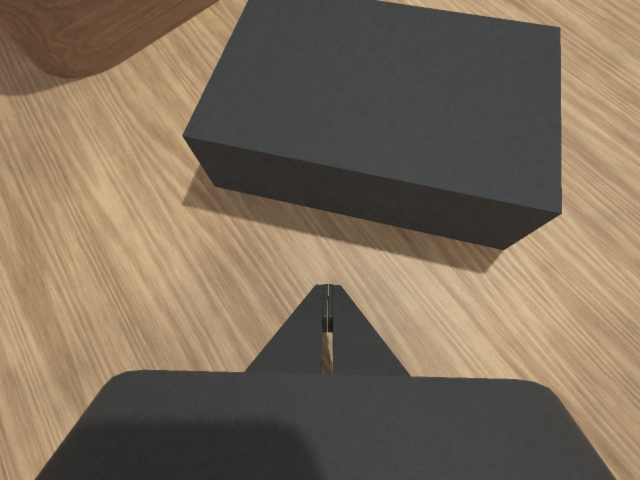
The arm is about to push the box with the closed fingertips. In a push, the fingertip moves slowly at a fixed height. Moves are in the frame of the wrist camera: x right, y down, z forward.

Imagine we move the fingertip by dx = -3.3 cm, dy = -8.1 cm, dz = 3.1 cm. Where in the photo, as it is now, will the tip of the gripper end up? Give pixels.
[267, 136]

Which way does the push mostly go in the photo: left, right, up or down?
up

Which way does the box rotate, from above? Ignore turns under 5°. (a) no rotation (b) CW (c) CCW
b

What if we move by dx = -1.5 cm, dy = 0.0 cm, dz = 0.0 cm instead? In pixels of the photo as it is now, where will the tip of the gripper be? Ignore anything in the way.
[294, 291]
